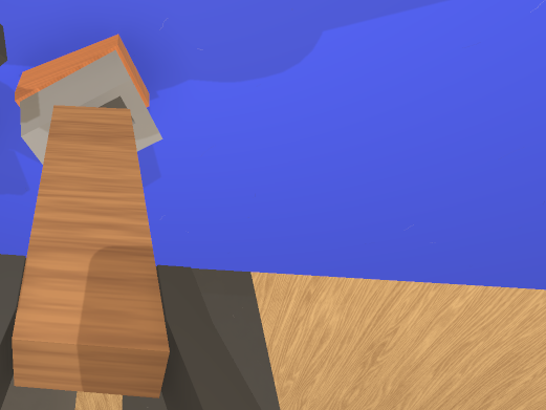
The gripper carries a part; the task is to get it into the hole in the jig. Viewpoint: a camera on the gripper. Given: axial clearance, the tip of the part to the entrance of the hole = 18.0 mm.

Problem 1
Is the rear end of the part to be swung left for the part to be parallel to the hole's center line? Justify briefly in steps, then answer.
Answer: Tip at (90, 124)
50 mm back along its center line: (90, 184)
If it were straight, that would be at (109, 189)
The difference has a component of 17.3 px left
At about 2.38 px/mm, that's 17.3 / 2.38 = 7.3 mm
Its rear end leans asin(7.3 / 50) = 8° that way, so its tip points right
Final answer: no

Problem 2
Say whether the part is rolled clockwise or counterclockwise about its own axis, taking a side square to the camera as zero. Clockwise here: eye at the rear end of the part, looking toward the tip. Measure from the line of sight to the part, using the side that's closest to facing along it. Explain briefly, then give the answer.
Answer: Across its tip, its midline runs from (53, 122) to (128, 126)
Square to the camera, that would run from (53, 123) to (128, 124)
So it's rolled about 3° clockwise
Final answer: clockwise

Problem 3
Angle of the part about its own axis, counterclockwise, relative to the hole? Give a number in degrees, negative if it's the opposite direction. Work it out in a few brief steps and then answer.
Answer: Across its tip, its midline runs from (53, 122) to (128, 126)
Matched to the hole, that would run from (58, 138) to (124, 109)
So it's rolled about 30° clockwise
Final answer: -30

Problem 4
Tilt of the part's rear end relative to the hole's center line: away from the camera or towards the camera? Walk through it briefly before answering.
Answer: Tip at (90, 124)
50 mm back along its center line: (90, 184)
If it were straight, that would be at (109, 189)
The difference has a component of 9.0 px towards the camera
At about 1.77 px/mm, that's 9.0 / 1.77 = 5.1 mm
Its rear end leans asin(5.1 / 50) = 6° that way, so its tip points away from the camera
Final answer: towards

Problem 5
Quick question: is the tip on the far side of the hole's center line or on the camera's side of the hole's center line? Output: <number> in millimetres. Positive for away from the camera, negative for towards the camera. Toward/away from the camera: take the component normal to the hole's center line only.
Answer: -15.1

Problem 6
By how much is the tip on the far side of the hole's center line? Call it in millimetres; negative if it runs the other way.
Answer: -15.1
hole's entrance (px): (96, 125)
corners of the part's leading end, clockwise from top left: (53, 105), (130, 108), (126, 142), (53, 138)
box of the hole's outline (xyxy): [57, 95, 135, 153]
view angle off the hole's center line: 36 degrees
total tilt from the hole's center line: 10 degrees
